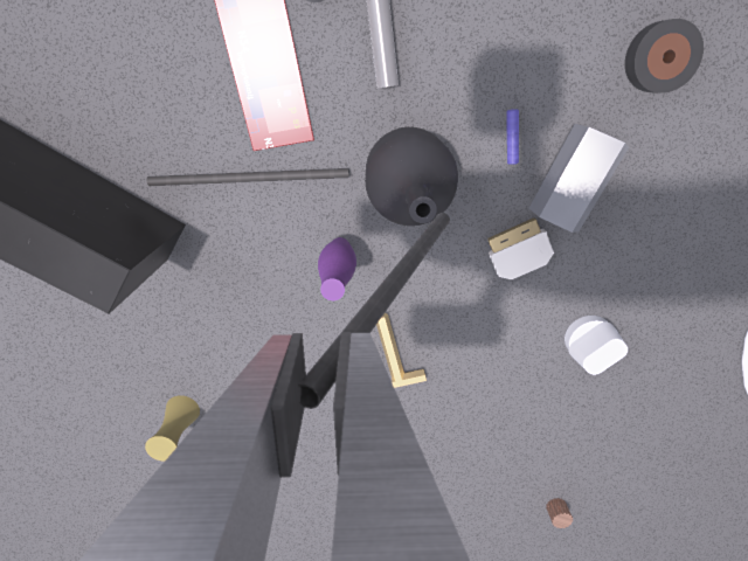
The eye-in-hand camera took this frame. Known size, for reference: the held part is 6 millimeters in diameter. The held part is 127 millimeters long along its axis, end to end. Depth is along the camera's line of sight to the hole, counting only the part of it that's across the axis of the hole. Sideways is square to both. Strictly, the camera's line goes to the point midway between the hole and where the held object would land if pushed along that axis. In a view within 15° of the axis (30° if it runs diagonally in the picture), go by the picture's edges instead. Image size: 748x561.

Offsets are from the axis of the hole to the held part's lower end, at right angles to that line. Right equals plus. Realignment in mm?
-6 mm
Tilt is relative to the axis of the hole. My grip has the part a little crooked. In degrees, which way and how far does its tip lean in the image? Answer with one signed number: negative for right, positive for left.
-19.2°
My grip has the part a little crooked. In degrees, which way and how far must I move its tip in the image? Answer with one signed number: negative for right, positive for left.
19.2°
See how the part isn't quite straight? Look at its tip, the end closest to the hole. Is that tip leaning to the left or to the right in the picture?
Right
